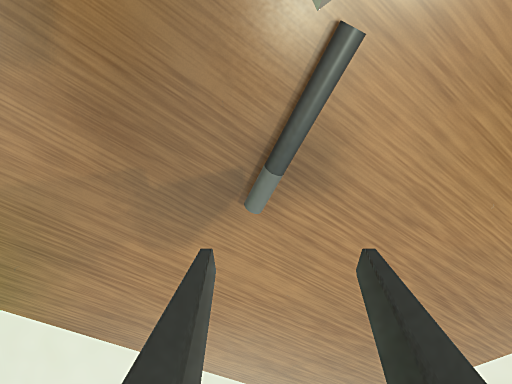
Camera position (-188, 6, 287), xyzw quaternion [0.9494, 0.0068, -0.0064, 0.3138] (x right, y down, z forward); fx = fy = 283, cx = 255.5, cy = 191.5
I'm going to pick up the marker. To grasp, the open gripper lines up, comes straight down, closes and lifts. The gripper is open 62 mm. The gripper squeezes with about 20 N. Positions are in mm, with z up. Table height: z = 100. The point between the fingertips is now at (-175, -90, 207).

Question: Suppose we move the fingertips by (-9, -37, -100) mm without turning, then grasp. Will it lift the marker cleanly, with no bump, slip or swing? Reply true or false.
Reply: true
